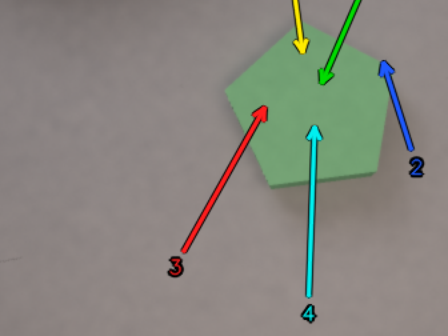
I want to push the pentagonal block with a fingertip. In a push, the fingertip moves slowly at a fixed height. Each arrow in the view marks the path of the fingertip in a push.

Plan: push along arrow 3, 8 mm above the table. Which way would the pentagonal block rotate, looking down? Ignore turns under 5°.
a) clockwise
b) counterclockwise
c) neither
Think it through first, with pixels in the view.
The push goes from (183, 251) to (264, 108).
In the view, it goes mostly up.
The center of mass is at (312, 110).
The push's line passes left of the center of mass.
Pushing up, left of the center of mass, turns it clockwise.
Answer: a
